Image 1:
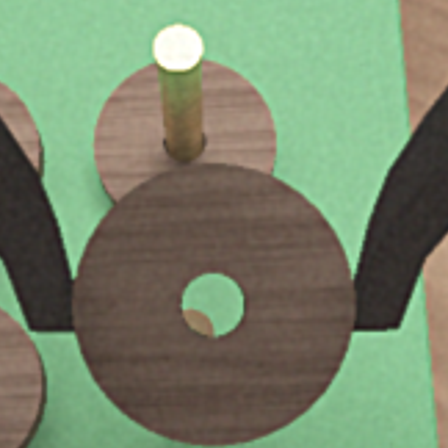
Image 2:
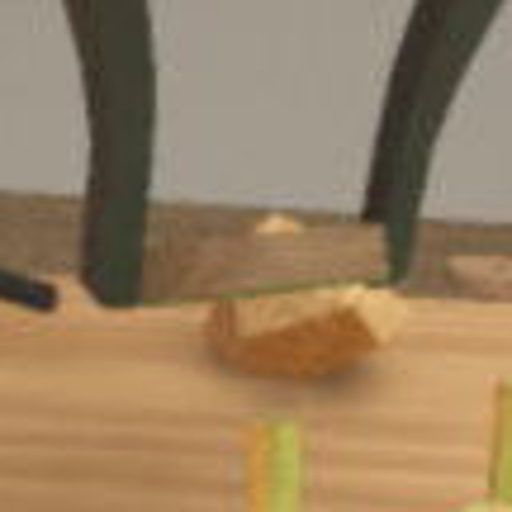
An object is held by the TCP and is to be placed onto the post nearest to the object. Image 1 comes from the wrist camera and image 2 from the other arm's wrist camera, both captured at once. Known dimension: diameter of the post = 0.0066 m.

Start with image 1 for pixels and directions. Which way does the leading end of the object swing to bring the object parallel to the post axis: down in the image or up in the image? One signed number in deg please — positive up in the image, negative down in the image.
-14.7
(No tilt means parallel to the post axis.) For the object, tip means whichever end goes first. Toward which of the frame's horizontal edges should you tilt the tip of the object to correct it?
Toward the bottom edge
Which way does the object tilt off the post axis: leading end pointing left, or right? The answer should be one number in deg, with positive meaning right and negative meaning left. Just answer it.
-0.8
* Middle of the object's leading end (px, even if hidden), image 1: [212, 304]
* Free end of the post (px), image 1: [189, 332]
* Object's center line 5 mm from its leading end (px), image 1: [213, 305]
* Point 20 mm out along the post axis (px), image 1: [185, 296]
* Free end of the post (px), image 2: [274, 416]
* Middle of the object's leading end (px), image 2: [256, 294]
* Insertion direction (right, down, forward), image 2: [-0.03, 0.94, 0.34]
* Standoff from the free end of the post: 15.5 mm
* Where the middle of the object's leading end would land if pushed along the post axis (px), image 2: [253, 419]
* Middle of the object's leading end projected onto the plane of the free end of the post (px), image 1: [213, 332]
